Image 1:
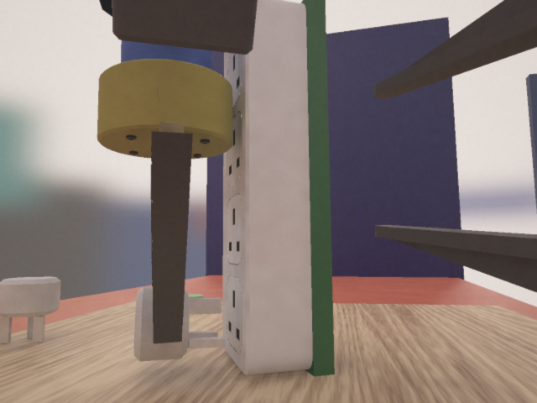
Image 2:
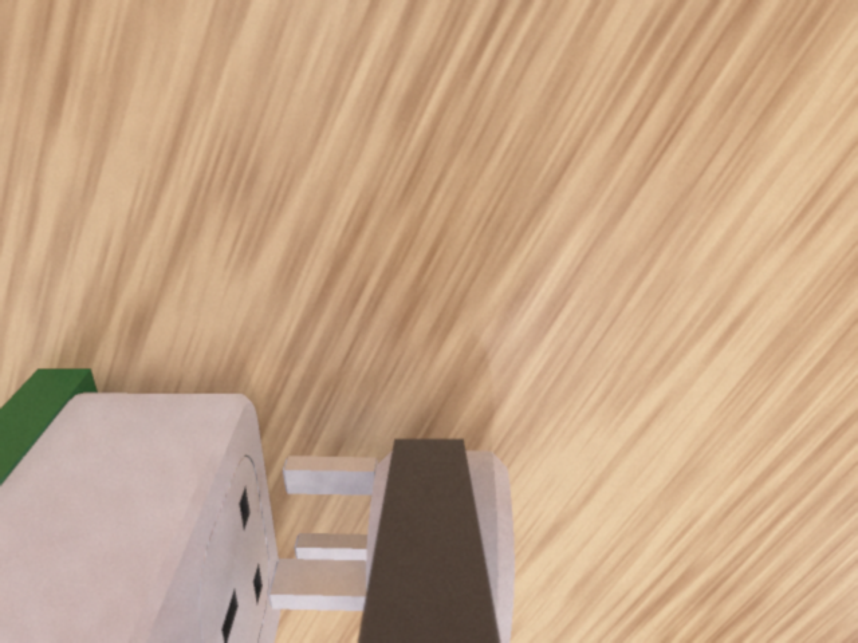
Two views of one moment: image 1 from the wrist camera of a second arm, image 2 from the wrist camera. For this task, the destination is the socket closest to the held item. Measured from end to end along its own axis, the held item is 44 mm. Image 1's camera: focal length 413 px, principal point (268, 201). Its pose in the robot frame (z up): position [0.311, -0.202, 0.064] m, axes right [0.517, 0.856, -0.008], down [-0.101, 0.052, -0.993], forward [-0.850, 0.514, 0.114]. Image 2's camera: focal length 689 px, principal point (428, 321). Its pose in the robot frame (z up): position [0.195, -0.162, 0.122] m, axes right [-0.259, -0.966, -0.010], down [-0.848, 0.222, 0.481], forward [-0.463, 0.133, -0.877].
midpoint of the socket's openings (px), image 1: (233, 312)
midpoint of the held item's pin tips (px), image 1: (220, 319)
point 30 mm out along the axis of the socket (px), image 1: (179, 315)
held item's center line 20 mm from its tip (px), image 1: (182, 321)
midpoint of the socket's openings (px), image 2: (240, 584)
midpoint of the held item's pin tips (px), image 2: (281, 550)
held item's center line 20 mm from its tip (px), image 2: (383, 552)
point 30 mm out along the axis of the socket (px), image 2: (392, 585)
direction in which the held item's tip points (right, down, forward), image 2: [-1.00, -0.01, 0.03]
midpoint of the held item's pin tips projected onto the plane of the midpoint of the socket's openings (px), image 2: (238, 550)
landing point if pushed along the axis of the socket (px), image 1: (236, 319)

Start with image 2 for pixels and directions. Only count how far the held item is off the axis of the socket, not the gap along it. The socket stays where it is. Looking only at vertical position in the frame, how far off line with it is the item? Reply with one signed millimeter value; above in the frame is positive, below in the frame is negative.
+6.3 mm

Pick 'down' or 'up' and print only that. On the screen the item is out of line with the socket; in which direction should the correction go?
down

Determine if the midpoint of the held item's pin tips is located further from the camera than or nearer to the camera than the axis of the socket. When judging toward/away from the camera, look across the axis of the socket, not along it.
nearer

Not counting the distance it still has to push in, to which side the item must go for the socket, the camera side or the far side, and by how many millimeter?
To the far side, 3.4 mm.

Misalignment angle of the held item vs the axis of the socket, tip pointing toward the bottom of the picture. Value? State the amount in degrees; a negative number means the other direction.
-1

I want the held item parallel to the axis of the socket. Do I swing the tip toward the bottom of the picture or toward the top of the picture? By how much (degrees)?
1° down

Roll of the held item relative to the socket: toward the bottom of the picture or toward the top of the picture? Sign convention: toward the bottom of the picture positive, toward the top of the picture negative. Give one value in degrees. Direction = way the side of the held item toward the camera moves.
2

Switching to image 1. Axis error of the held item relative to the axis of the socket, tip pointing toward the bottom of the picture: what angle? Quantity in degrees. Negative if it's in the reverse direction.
1
